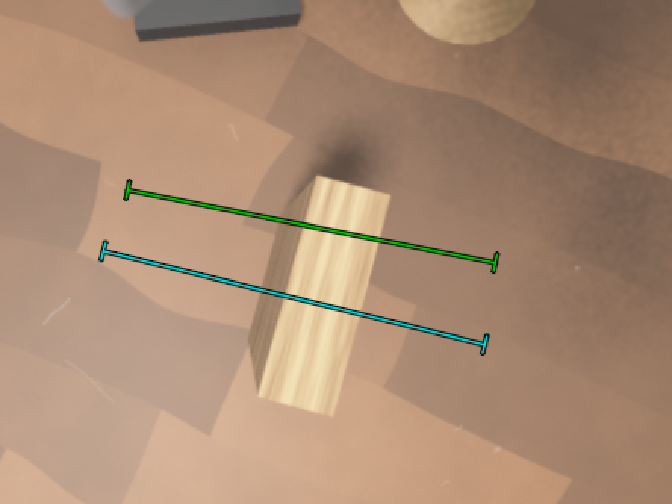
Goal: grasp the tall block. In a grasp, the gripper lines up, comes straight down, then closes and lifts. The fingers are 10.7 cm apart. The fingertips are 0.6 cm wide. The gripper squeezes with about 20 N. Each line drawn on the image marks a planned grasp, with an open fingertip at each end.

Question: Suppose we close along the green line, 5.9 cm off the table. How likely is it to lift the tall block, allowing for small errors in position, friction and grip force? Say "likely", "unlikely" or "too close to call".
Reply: likely
